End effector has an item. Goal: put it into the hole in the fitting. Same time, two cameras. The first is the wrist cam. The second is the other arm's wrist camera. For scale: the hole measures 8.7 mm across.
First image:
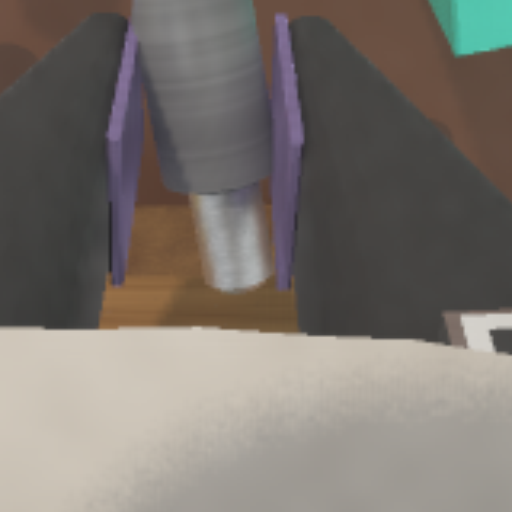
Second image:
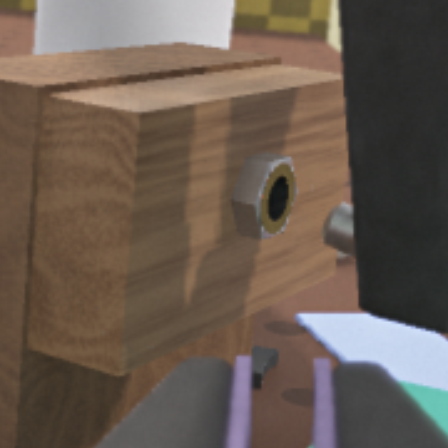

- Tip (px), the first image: [241, 283]
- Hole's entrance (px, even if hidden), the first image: [183, 367]
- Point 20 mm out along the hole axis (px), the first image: [180, 241]
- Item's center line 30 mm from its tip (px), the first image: [196, 35]
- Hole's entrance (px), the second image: [278, 198]
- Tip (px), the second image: [328, 220]
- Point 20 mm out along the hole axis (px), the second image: [377, 219]
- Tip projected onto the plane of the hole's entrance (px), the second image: [260, 206]
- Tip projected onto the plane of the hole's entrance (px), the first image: [239, 365]

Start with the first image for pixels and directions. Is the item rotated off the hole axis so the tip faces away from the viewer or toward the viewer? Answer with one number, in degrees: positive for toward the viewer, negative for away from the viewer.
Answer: +15

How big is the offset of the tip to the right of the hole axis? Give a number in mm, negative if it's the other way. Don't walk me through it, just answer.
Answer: +6.9

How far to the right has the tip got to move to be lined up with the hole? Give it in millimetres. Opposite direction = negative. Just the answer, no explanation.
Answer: -6.9

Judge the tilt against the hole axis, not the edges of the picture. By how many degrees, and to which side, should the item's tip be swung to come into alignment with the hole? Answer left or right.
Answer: 9 degrees, left

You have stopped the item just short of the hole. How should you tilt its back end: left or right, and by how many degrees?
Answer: Right, 9°
